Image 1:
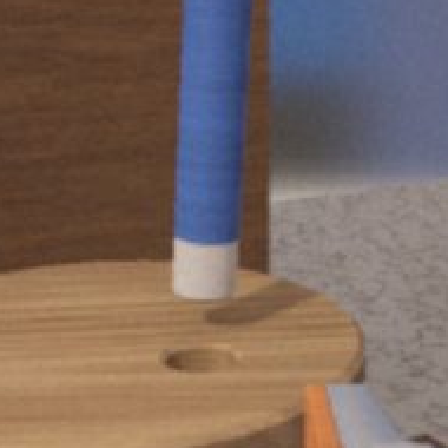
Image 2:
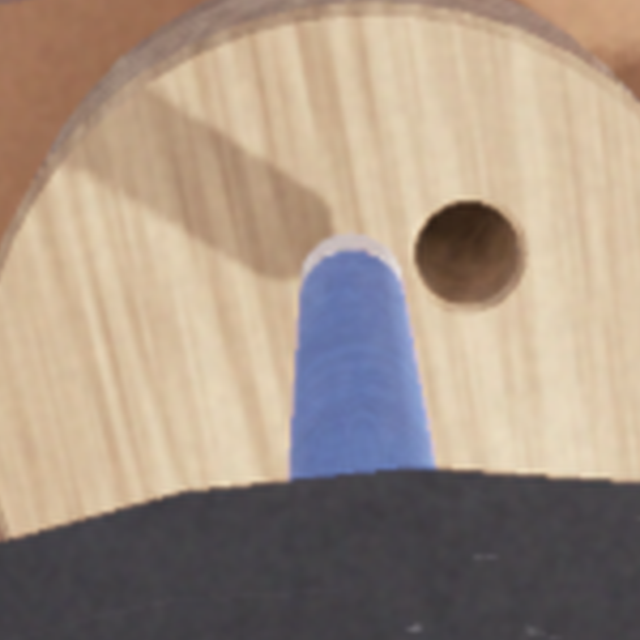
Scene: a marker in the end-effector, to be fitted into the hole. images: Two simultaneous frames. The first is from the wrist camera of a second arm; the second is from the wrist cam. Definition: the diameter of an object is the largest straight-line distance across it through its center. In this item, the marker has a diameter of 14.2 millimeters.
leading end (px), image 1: (204, 294)
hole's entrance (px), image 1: (201, 356)
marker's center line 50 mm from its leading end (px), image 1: (215, 69)
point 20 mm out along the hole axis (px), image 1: (199, 264)
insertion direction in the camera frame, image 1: [0.02, 0.97, 0.25]
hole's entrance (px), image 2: (467, 255)
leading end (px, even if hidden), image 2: (350, 283)
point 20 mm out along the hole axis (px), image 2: (480, 292)
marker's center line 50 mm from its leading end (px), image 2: (355, 371)
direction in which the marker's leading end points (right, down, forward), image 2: [-0.01, -0.37, 0.93]
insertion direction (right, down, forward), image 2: [-0.03, -0.43, 0.90]
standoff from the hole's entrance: 8 mm
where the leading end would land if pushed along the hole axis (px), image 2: (349, 268)
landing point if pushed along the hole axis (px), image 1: (204, 328)
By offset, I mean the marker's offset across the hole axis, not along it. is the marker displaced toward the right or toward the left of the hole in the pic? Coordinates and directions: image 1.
toward the right
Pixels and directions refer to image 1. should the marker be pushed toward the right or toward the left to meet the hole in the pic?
toward the left
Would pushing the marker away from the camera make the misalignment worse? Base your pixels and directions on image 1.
Yes
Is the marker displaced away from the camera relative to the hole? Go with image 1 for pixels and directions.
Yes
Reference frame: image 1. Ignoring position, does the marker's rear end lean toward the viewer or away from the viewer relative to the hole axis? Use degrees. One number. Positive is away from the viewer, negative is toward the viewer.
0.7
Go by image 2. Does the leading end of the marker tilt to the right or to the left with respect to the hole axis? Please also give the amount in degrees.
right, 1.2°
